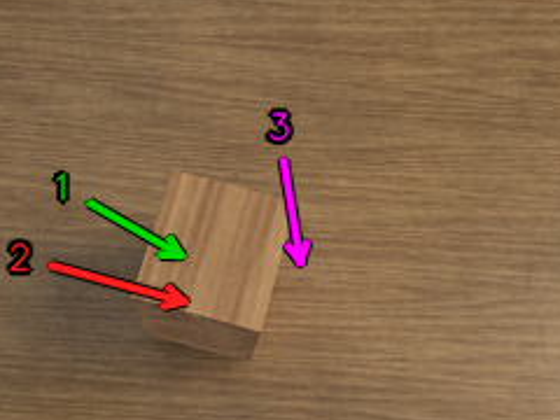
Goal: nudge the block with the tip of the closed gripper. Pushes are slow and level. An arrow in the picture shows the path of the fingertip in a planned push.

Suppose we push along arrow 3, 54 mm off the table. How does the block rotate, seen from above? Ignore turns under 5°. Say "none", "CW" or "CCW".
CW
